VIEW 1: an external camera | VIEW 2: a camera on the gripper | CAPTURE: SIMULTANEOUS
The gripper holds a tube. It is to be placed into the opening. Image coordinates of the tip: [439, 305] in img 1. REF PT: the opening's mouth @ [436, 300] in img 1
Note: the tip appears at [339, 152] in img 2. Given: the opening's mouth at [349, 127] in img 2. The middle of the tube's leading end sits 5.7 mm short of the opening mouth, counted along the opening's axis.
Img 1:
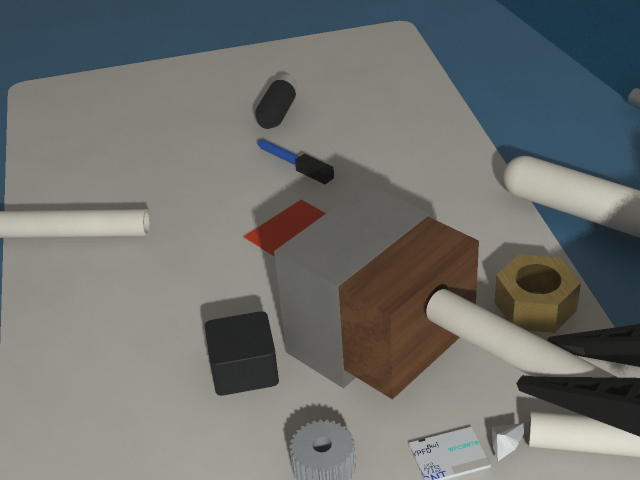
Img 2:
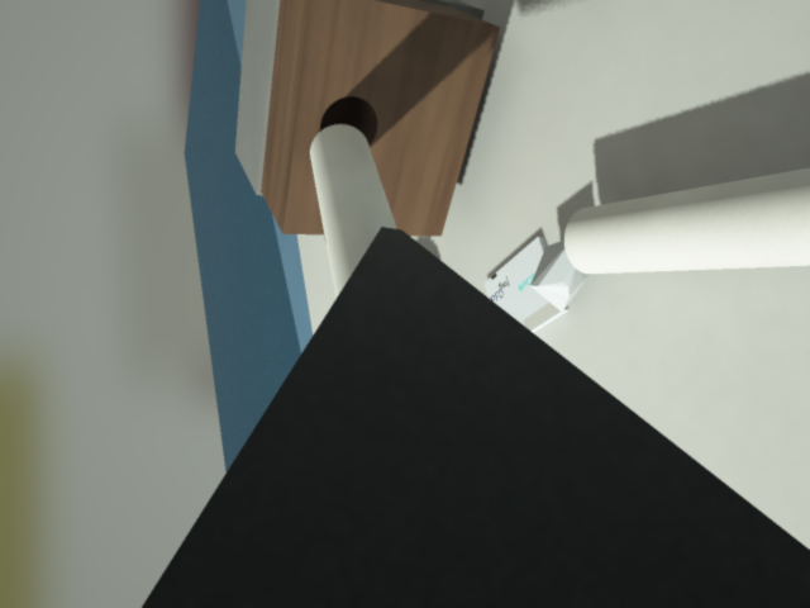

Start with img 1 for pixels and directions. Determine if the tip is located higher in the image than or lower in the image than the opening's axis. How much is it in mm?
1.7 mm lower
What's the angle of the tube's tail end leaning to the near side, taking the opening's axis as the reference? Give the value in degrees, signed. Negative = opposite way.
13
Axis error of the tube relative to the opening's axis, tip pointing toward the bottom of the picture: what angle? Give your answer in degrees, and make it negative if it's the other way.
0
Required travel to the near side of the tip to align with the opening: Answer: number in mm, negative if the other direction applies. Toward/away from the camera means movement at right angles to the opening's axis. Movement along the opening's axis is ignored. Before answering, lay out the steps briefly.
Img 1: tip at [439, 305], opening at [436, 300]
Img 2: tip at [339, 152], opening at [349, 127]
Let g be the gap along the axis, d the offset away from img 1's camera, and s the offset downward in img 1
s ≈ 1.7 mm
In img 1 it looks 2.2 mm out along the axis: 0.9 g + 0.44 d = 2.2
In img 2 it looks -6.8 mm across the axis (right is positive): 0.98 d - 0.22 s = -6.8
Solving: g = 5.7 mm, d = -6.6 mm
=> -6.6
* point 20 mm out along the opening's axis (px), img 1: [471, 318]
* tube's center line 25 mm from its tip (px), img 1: [477, 326]
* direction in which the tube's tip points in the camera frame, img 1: [-0.61, -0.32, 0.72]
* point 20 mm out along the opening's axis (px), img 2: [374, 152]
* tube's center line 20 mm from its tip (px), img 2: [349, 189]
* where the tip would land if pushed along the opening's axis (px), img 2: [333, 145]
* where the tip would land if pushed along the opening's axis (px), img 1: [429, 300]
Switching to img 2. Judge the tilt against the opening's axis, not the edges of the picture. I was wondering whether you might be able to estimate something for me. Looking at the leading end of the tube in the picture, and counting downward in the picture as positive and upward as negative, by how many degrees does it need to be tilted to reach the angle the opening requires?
+6°
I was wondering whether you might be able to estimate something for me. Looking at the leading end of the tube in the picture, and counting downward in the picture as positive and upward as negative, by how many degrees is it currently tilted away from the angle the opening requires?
-6°
